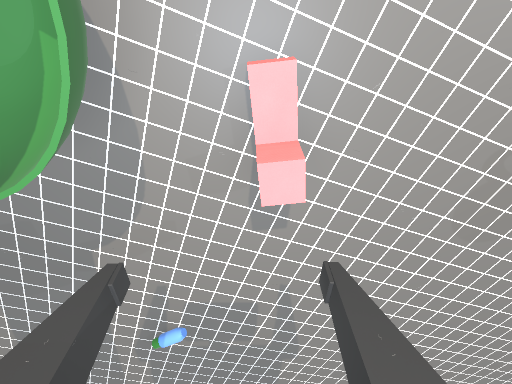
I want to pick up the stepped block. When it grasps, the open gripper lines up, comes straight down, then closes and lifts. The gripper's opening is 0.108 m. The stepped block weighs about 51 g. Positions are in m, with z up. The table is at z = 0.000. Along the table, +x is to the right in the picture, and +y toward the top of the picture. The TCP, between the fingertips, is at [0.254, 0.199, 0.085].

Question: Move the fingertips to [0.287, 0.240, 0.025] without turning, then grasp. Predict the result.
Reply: It's held firmly, and lifts cleanly.

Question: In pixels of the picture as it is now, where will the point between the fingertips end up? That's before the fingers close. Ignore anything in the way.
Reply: [278, 158]

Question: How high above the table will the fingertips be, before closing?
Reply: 0.025 m

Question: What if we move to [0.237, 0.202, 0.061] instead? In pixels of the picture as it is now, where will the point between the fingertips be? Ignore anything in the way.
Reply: [200, 238]

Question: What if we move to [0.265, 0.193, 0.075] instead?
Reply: [246, 266]
